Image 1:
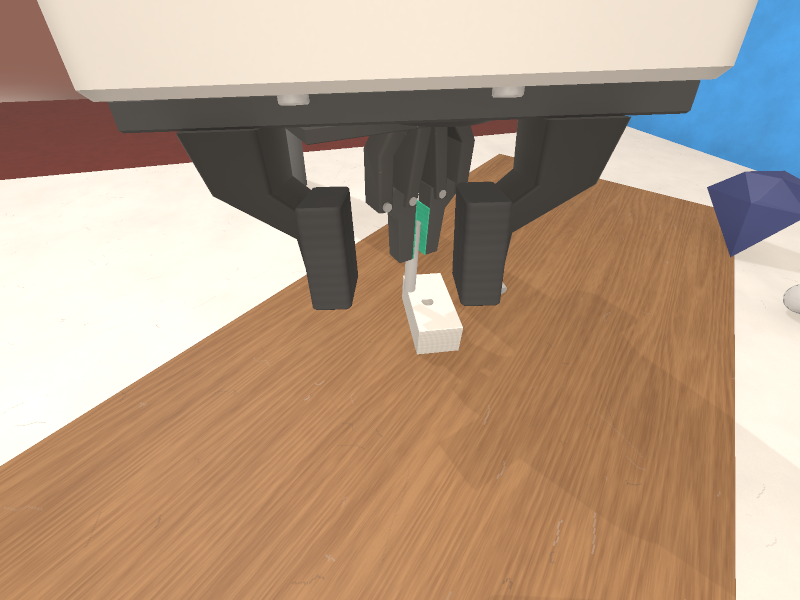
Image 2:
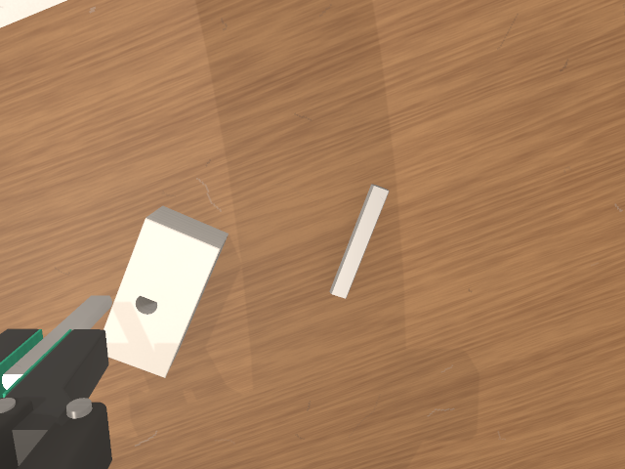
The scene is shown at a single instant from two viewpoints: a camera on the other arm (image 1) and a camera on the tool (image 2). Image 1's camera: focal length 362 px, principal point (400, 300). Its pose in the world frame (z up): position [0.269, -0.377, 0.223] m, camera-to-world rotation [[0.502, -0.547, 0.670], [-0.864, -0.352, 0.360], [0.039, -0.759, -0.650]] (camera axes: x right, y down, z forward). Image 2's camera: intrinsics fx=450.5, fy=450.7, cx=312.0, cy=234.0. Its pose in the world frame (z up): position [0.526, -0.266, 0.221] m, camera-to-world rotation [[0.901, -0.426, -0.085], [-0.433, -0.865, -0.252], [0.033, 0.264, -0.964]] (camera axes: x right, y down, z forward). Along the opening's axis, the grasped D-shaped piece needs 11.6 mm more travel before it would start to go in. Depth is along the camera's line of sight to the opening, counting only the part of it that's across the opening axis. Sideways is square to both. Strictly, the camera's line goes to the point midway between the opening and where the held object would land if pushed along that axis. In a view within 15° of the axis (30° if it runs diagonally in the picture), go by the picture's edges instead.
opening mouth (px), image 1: (427, 301)
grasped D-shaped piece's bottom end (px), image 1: (409, 288)
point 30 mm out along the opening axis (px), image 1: (431, 265)
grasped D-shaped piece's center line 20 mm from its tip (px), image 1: (411, 263)
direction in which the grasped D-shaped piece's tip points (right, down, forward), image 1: [-0.04, 0.76, 0.65]
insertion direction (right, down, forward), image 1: [-0.04, 0.76, 0.65]
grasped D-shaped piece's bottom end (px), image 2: (101, 301)
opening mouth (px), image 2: (146, 304)
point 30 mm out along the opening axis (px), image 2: (115, 344)
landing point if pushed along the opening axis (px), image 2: (114, 288)
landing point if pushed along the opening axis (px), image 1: (408, 302)
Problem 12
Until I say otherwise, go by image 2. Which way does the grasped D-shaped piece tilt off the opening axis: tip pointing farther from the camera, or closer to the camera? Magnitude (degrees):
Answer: 0°
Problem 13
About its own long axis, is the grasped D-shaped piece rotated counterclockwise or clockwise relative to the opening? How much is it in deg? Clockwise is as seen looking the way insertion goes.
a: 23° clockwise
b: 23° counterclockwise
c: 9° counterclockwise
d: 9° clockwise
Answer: b
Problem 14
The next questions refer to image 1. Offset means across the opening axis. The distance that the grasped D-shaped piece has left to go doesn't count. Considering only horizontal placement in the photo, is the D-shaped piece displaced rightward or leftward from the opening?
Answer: It's displaced leftward.
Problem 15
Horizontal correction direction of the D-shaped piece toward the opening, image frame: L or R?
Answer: R
